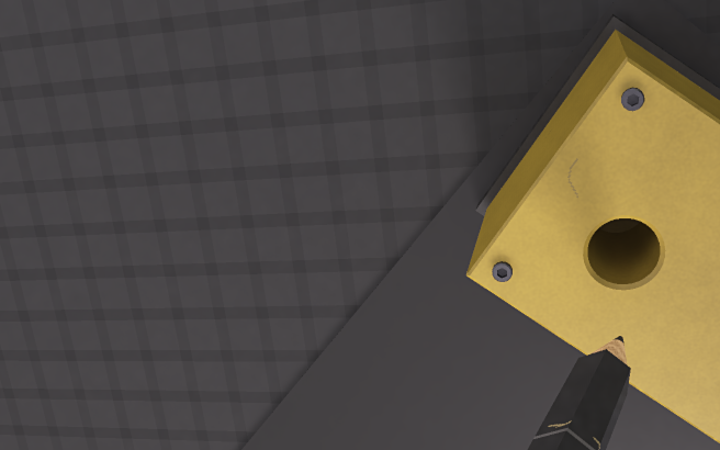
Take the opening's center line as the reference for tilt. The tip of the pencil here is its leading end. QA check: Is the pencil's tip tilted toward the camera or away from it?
The tip is tilted 5.8° away from the camera.

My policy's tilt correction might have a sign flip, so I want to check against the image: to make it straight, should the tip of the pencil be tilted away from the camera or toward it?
The tip should be tilted toward the camera.

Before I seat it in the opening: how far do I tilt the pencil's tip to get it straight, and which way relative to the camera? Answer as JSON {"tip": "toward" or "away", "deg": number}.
{"tip": "toward", "deg": 5.8}

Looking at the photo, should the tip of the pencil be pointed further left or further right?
It should be pointed further left.

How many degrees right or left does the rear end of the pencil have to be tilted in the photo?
11.0° right.

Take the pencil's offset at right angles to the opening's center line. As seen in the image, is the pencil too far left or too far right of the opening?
Too far left

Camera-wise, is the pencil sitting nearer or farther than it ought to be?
farther
